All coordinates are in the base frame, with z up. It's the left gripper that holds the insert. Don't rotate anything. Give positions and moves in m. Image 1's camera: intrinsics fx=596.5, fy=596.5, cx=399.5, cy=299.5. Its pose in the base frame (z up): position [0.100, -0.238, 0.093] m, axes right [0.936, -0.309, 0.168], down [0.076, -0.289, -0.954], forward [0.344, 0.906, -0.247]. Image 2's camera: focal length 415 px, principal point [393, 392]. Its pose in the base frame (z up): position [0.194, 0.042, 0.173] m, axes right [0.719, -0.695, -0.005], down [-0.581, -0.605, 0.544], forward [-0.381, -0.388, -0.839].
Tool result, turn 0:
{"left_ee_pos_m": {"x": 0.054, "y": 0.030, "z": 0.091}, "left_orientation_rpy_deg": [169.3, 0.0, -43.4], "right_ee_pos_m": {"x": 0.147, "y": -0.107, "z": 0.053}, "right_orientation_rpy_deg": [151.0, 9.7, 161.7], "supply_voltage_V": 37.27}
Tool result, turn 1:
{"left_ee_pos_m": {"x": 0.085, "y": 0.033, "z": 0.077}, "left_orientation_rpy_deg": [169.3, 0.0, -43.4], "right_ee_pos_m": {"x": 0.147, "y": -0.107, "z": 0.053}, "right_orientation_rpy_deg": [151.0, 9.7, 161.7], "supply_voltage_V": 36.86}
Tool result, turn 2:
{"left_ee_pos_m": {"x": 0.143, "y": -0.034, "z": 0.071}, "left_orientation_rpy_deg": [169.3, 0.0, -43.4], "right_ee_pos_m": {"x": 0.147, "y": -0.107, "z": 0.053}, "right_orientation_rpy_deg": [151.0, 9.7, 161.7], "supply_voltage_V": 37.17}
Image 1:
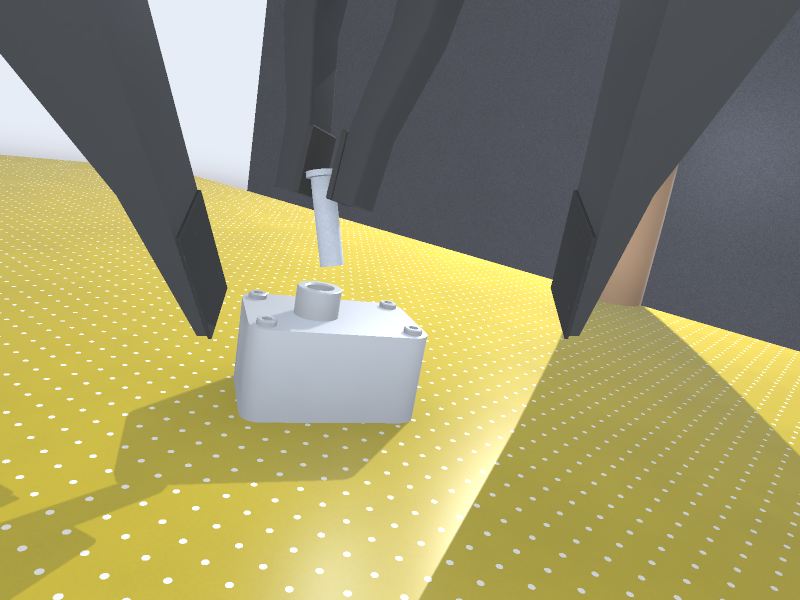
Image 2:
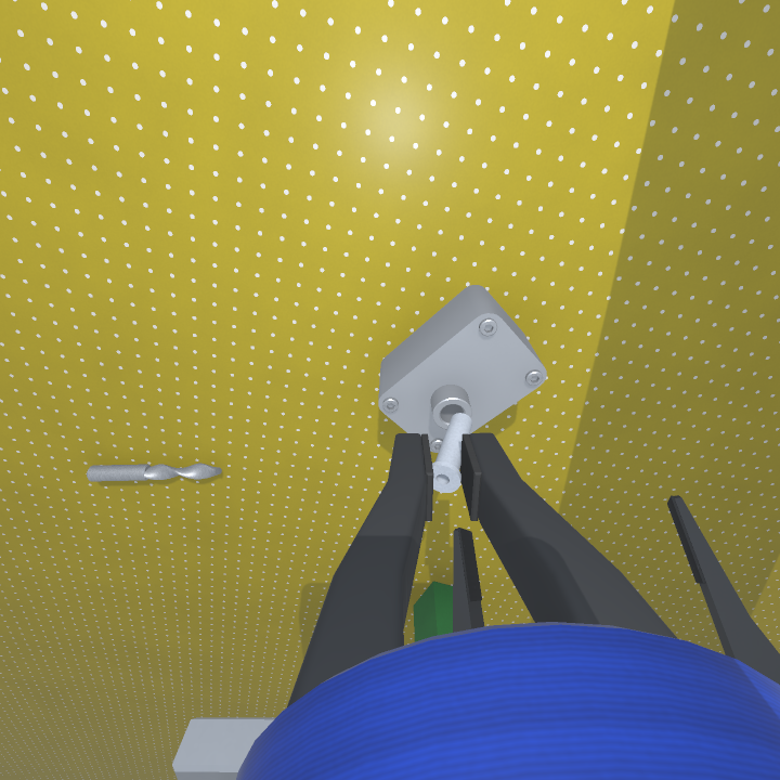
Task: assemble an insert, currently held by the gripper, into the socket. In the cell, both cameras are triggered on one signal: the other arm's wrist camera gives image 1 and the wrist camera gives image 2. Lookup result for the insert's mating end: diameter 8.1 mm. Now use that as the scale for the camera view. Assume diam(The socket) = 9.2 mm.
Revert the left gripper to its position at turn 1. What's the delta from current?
{"x": -0.058, "y": 0.067, "z": 0.006}
